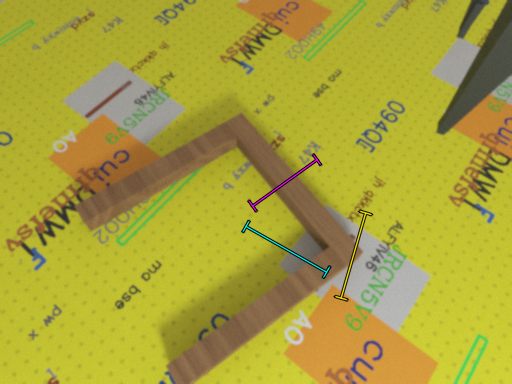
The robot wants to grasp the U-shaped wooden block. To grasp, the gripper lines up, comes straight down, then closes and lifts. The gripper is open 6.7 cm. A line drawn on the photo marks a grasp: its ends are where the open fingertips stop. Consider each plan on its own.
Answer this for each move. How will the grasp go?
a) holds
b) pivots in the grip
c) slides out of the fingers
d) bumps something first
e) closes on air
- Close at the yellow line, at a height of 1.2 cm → c
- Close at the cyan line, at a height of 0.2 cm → d
